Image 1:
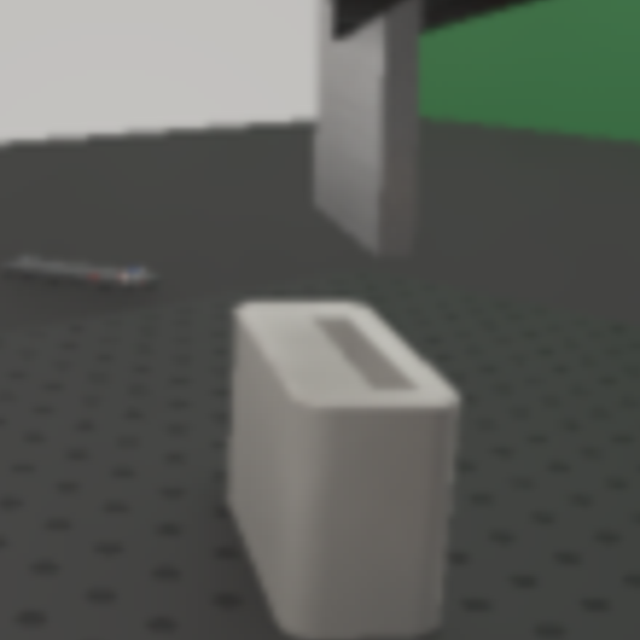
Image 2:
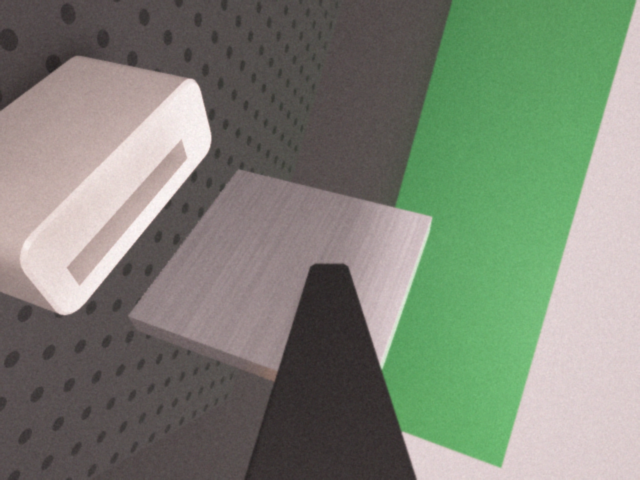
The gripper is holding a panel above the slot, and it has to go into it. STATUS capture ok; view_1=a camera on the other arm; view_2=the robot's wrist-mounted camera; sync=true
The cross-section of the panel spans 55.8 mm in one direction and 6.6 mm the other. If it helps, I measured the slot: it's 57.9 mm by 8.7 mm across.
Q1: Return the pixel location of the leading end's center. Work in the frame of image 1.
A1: (359, 228)
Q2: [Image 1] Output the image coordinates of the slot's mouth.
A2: (360, 350)
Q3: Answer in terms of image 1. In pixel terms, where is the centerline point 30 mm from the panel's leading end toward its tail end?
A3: (363, 73)
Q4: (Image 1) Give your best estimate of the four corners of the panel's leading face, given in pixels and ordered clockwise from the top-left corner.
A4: (314, 204), (344, 204), (413, 256), (377, 256)
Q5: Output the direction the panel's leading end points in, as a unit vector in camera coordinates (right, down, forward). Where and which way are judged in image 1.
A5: [0.00, 0.98, 0.18]
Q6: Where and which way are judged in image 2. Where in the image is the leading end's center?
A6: (192, 241)
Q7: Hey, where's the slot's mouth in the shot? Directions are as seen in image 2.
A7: (135, 205)
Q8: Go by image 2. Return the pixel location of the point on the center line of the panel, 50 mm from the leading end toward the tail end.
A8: (363, 292)
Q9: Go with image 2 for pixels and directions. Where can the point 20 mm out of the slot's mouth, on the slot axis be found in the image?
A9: (191, 221)
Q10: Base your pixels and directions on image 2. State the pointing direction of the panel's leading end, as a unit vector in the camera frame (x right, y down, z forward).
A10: [-0.93, -0.26, 0.28]
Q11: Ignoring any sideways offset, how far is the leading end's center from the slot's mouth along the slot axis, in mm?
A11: 26.7 mm
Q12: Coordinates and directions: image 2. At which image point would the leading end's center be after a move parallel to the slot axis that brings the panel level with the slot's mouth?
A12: (113, 217)
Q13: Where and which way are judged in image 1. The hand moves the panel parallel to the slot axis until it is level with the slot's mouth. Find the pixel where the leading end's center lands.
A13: (351, 361)
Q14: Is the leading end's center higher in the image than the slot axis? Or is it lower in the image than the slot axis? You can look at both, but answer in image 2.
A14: Lower
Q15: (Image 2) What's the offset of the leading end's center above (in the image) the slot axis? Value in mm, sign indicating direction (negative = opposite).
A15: -5.3
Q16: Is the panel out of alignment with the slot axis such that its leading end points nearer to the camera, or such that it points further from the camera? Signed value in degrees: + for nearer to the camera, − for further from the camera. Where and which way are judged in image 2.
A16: -1
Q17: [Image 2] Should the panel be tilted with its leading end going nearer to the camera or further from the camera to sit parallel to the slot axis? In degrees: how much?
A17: Nearer, 1°
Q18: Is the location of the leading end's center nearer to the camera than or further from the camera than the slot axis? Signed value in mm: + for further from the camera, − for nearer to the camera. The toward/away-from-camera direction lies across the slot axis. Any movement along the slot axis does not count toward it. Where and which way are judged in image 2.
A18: -8.2
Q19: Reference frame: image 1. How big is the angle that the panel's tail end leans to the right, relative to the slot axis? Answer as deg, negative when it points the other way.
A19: -1
